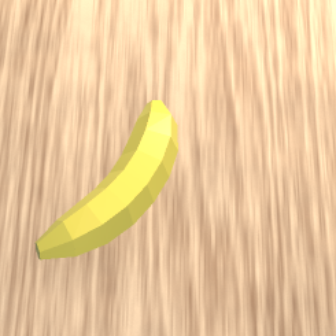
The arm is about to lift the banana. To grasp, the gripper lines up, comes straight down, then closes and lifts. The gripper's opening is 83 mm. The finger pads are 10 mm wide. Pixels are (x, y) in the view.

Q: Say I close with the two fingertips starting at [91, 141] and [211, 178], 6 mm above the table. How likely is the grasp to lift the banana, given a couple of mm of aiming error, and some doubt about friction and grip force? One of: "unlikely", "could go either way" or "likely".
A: likely
